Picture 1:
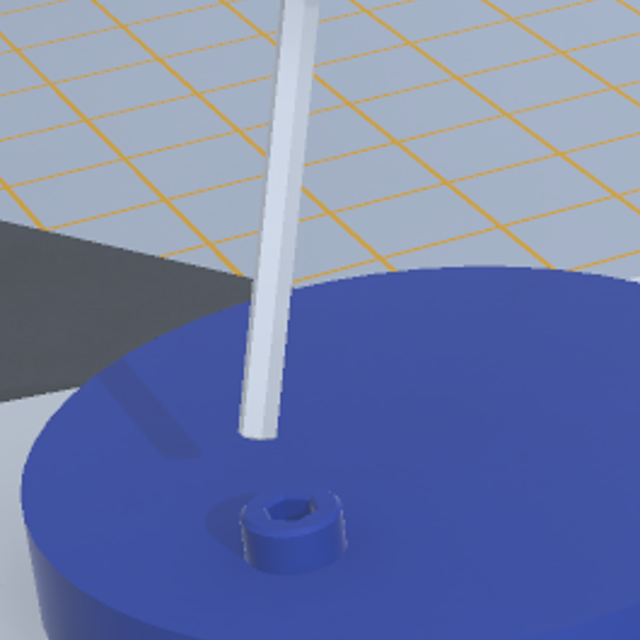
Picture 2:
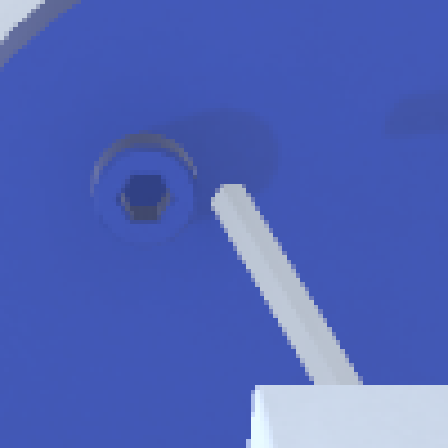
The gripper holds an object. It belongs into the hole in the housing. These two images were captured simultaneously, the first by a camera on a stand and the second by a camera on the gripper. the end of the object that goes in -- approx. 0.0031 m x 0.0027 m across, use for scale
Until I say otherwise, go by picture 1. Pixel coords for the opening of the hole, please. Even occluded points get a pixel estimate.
x=290, y=507

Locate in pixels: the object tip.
x=257, y=436

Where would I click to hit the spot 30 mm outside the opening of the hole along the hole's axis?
x=245, y=155

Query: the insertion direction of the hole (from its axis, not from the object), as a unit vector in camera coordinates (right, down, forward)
[0.06, 0.89, 0.46]

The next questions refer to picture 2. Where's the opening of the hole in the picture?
x=146, y=198

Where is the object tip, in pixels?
x=229, y=199

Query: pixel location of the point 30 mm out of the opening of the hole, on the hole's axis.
x=165, y=325

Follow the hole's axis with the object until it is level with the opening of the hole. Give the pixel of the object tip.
x=225, y=186

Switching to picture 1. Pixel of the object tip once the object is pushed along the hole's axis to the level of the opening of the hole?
x=262, y=475

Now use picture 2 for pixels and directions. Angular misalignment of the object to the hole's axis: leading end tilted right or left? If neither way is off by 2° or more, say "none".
Left

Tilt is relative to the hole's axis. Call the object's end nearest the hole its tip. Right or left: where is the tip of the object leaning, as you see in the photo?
left

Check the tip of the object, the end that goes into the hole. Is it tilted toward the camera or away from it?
Toward the camera

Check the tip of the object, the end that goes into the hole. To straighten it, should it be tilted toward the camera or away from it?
Away from it

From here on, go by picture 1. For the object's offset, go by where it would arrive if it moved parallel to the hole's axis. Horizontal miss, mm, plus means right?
-1.9 mm

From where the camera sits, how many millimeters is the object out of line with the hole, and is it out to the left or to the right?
1.9 mm, to the left
